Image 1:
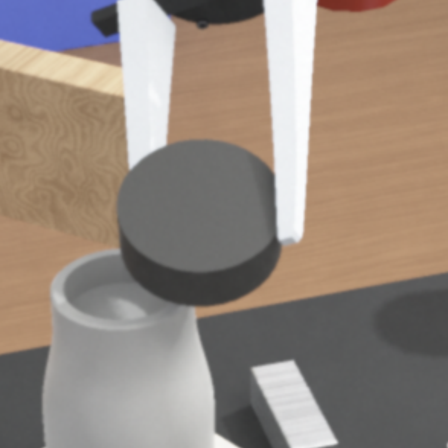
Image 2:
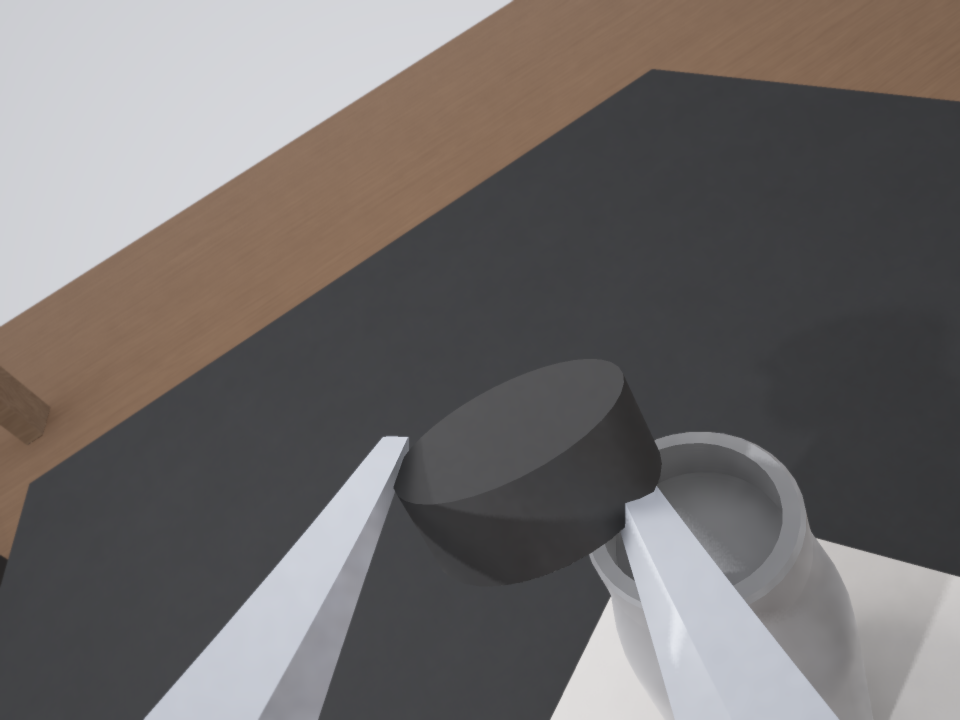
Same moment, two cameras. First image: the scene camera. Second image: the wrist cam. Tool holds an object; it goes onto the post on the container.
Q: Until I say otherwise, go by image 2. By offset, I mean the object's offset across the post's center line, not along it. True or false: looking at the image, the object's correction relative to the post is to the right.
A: True
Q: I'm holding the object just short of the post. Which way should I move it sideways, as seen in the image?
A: Right.
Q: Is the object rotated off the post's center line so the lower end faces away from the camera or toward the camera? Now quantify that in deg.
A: Toward, 21 degrees
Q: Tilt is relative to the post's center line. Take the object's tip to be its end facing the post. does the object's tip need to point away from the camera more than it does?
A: yes
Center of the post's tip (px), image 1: (122, 285)
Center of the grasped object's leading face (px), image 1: (200, 240)
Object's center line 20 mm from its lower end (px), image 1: (200, 204)
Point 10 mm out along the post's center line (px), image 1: (120, 261)
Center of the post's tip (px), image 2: (686, 512)
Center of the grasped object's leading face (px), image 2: (544, 498)
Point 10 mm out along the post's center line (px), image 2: (676, 487)
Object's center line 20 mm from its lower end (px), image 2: (505, 425)
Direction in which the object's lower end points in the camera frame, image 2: [0.45, 0.86, 0.24]
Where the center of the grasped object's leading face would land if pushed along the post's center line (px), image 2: (574, 546)
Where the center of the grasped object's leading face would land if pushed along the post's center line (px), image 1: (202, 290)
